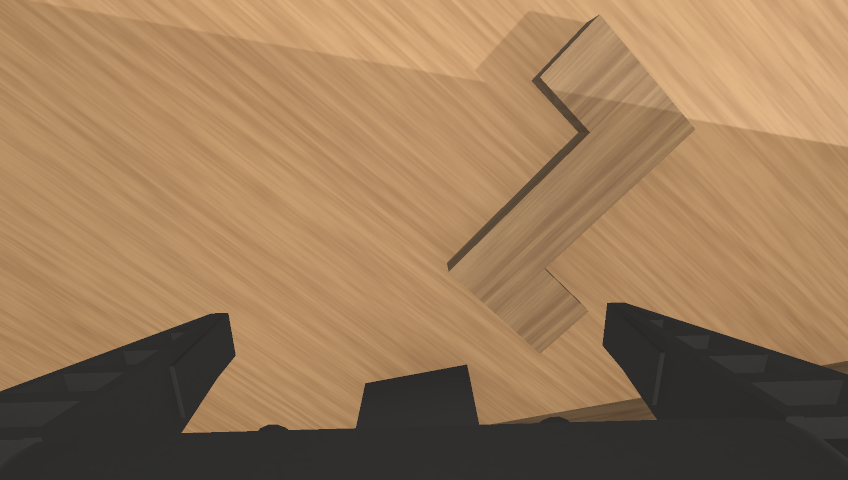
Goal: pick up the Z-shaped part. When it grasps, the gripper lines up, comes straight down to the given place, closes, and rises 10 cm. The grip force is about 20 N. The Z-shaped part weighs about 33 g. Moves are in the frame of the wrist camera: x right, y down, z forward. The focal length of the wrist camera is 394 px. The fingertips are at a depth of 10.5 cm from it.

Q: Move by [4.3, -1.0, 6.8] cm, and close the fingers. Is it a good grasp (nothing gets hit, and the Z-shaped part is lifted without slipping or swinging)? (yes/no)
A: yes

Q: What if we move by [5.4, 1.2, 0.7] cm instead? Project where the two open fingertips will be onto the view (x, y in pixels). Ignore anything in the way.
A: [433, 371] and [782, 362]

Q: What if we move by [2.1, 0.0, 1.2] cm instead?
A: [324, 324] and [657, 315]

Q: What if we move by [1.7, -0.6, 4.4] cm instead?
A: [334, 291] and [596, 284]

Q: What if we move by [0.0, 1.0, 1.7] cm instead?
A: [259, 352] and [579, 343]
